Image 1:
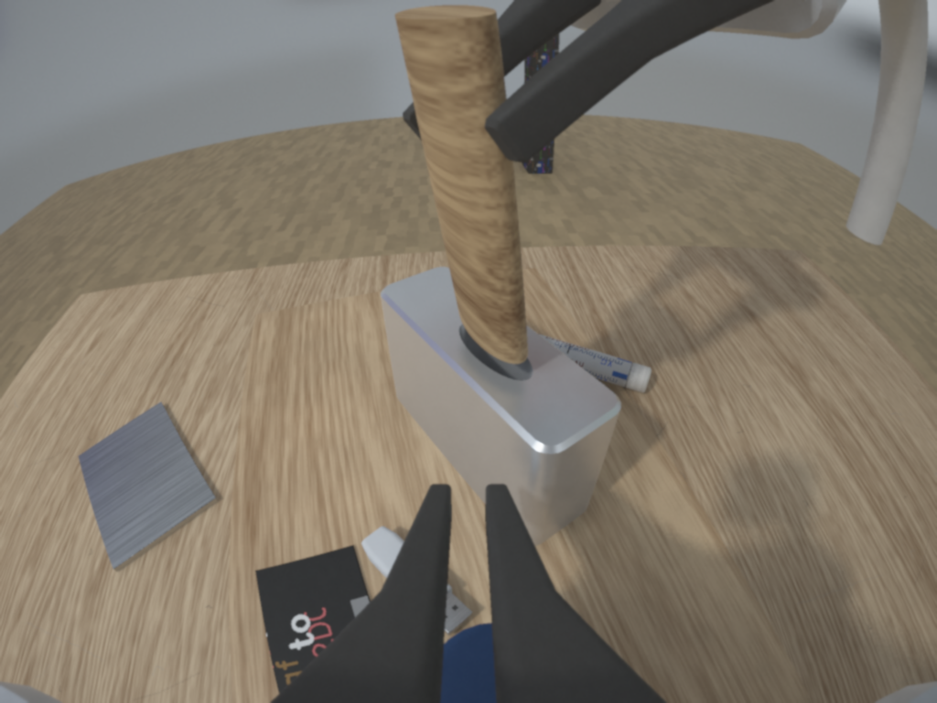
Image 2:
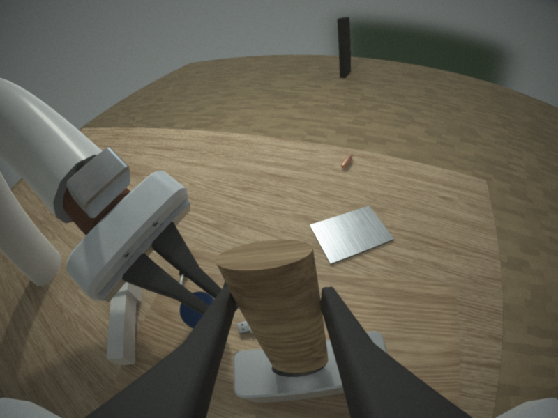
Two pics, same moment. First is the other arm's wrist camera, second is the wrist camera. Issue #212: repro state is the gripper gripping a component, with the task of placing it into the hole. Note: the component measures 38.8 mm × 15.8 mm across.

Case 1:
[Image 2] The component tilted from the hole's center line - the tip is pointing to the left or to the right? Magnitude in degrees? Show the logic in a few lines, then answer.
Tip at [299, 362]
50 mm back along its center line: [287, 327]
If it were straight, that would be at [294, 343]
The difference has a component of 7.3 px to the left
At about 1.92 px/mm, that's 7.3 / 1.92 = 3.8 mm
Its top leans asin(3.8 / 50) = 4° that way, so its tip points to the right
Answer: right, 4 deg
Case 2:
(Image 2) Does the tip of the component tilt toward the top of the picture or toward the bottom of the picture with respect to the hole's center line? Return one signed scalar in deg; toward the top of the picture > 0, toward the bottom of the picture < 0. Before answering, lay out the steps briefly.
Tip at [299, 362]
50 mm back along its center line: [287, 327]
If it were straight, that would be at [294, 343]
The difference has a component of 16.5 px toward the top of the picture
At about 1.77 px/mm, that's 16.5 / 1.77 = 9.3 mm
Its top leans asin(9.3 / 50) = 11° that way, so its tip points toward the bottom of the picture
Answer: -11
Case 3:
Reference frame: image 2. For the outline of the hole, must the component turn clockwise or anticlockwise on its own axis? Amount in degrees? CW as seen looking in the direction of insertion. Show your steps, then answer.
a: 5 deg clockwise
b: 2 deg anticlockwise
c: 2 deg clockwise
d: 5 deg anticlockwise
Across its tip, its midline runs from [272, 363] to [327, 359]
Matched to the hole, that would run from [272, 365] to [327, 357]
So it's rolled about 5° clockwise
Answer: d
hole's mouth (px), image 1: [494, 349]
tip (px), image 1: [491, 328]
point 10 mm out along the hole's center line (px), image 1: [494, 327]
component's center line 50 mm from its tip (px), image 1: [473, 208]
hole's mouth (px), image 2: [299, 365]
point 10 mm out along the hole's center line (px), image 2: [298, 363]
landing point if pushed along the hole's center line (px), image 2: [300, 364]
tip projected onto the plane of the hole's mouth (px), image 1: [491, 348]
